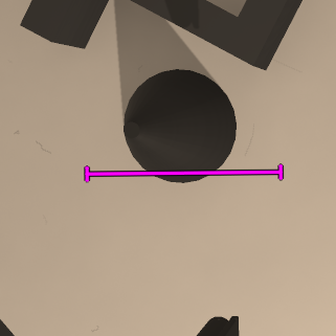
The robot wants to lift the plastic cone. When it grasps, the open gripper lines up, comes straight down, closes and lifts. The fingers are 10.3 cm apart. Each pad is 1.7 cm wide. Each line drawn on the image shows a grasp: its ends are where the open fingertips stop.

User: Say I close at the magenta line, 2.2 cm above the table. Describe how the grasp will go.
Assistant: A finger catches its edge, and pushes it aside.
